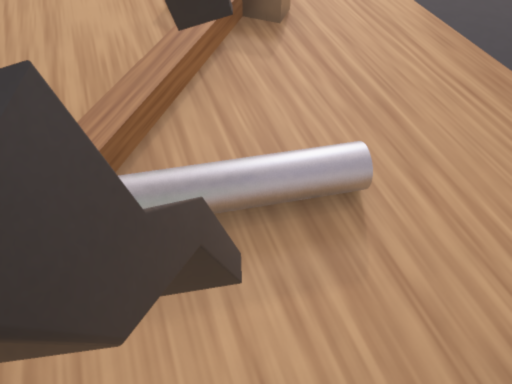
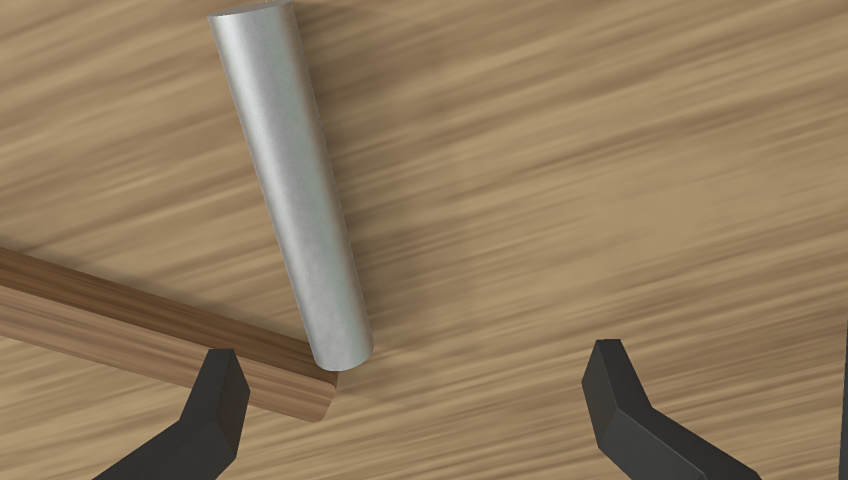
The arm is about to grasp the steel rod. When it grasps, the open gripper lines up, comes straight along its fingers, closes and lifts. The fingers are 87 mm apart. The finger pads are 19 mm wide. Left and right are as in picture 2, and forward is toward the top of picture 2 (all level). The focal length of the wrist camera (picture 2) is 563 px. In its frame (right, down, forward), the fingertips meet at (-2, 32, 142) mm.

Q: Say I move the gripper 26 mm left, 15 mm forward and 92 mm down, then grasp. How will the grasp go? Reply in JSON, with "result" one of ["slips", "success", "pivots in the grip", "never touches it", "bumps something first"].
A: {"result": "success"}
